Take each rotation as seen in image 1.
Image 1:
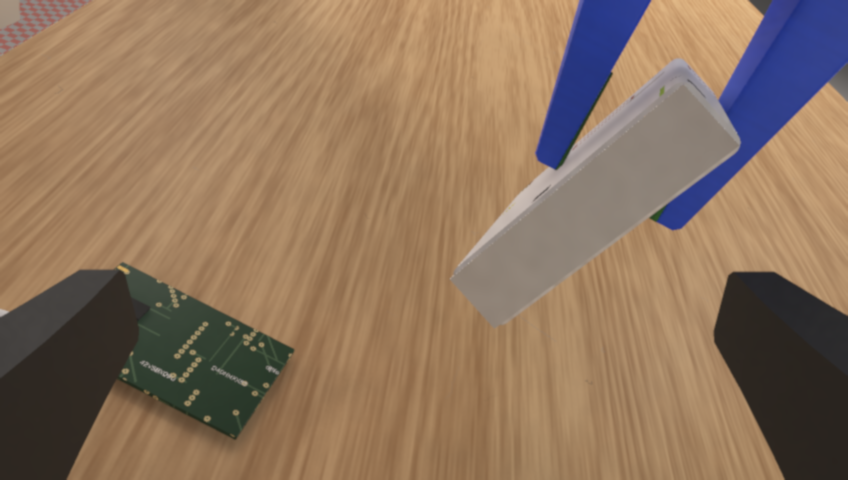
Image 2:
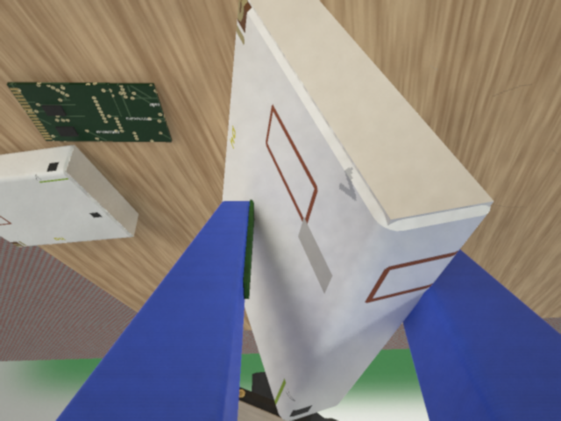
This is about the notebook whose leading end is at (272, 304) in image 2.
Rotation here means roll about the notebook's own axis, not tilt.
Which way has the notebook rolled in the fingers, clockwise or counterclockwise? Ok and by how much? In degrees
clockwise, 19°
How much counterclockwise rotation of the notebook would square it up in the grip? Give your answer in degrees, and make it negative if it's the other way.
19
